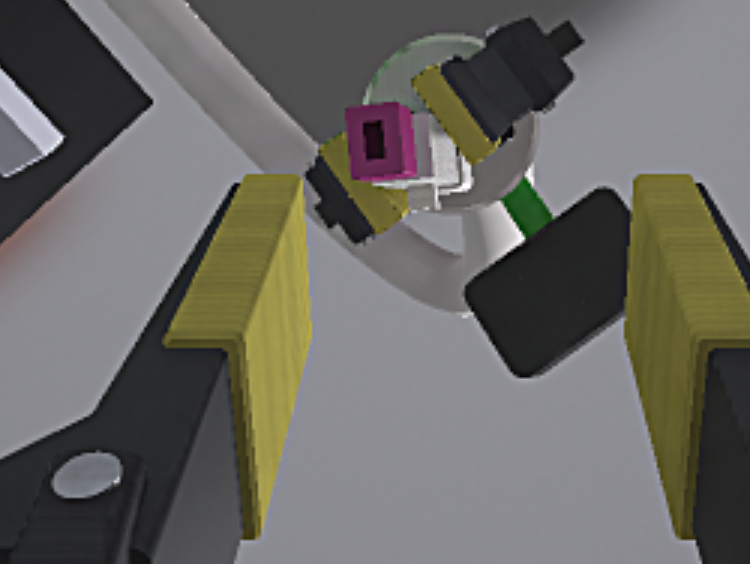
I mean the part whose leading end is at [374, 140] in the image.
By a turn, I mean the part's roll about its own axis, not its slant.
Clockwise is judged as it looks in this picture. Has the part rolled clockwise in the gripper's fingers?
Yes

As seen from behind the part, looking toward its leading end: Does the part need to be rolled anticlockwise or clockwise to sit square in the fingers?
Clockwise

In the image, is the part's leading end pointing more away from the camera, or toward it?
Toward

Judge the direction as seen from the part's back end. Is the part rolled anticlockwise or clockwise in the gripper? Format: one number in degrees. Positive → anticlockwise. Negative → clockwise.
29
